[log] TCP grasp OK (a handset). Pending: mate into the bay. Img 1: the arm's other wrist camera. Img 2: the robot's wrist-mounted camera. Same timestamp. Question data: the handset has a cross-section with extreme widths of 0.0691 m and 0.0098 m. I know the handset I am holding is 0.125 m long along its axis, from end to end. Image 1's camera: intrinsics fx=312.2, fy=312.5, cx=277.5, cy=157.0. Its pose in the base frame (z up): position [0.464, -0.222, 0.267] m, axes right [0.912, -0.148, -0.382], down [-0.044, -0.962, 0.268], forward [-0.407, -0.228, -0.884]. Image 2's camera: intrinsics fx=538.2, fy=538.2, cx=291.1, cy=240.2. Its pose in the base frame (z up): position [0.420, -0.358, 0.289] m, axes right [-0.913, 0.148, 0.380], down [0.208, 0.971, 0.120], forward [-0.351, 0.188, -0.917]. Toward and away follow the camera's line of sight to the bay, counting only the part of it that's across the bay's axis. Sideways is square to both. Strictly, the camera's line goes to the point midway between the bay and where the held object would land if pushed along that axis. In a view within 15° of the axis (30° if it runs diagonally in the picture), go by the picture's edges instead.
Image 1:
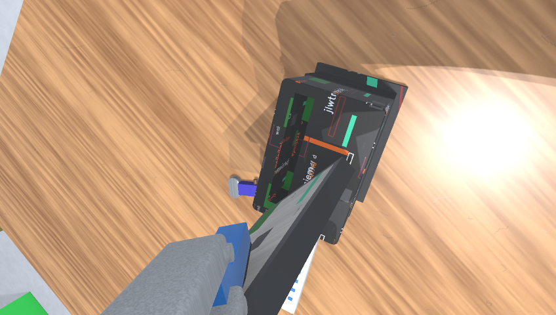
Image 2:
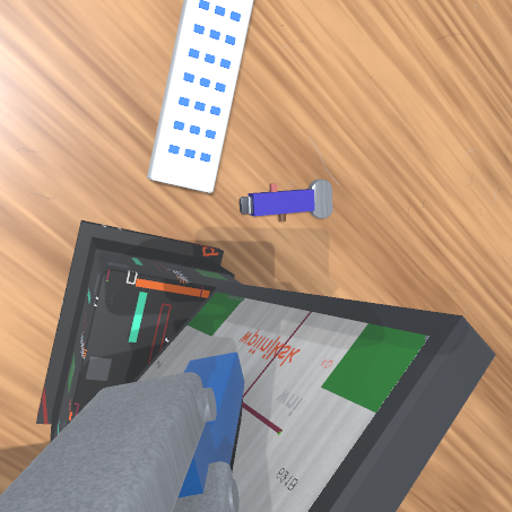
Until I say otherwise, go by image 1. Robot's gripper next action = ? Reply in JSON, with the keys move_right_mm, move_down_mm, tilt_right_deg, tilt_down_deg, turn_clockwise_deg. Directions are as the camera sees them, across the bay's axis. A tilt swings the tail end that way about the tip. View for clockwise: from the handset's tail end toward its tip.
{"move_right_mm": -12.3, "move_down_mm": -21.2, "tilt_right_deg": 3, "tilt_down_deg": -8, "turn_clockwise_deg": -32}

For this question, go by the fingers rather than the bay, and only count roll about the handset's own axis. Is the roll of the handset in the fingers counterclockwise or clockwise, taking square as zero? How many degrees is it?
30.5° counterclockwise

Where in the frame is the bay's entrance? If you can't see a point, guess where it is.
(289, 153)

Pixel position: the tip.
(305, 192)

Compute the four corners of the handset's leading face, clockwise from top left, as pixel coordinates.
(267, 212), (343, 157), (352, 168), (274, 220)

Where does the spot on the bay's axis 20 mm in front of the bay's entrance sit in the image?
(276, 163)

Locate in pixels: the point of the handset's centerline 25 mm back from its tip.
(288, 215)

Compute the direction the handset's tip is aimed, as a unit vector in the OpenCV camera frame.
[0.43, -0.39, 0.81]

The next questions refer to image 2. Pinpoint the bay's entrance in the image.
(198, 409)

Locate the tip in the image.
(165, 363)

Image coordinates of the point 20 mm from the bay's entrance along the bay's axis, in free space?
(211, 433)

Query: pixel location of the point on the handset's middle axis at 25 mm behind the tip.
(183, 378)

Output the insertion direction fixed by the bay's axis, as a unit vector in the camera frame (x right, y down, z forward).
[-0.38, -0.12, 0.92]

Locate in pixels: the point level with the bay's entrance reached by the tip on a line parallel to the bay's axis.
(163, 359)

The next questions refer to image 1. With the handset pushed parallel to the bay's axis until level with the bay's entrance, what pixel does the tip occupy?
(307, 189)
